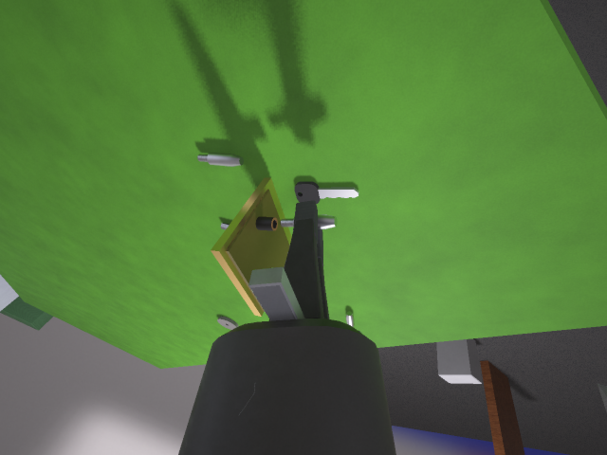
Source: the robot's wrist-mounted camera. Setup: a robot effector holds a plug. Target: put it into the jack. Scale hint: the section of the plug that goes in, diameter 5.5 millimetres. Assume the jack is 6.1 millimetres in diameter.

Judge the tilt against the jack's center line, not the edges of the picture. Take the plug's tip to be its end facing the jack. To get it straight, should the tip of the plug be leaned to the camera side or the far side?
Lean it 4° to the camera side.

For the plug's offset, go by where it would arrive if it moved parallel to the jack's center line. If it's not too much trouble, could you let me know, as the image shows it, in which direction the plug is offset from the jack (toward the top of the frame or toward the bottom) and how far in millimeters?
Toward the top of the frame, 1.1 mm

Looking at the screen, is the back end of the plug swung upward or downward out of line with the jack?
upward

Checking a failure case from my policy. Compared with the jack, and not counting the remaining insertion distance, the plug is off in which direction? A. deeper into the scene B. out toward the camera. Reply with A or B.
B
